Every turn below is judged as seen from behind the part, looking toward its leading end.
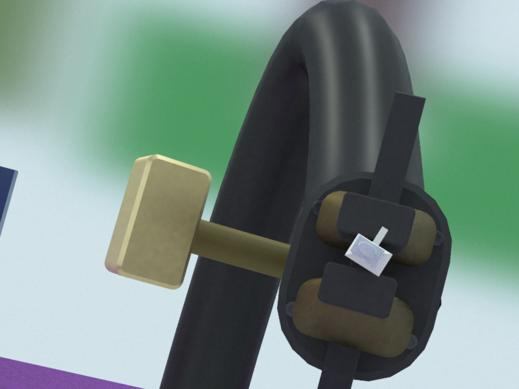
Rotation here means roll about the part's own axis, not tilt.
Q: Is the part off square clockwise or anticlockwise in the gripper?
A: Anticlockwise

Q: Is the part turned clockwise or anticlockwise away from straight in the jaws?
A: Anticlockwise
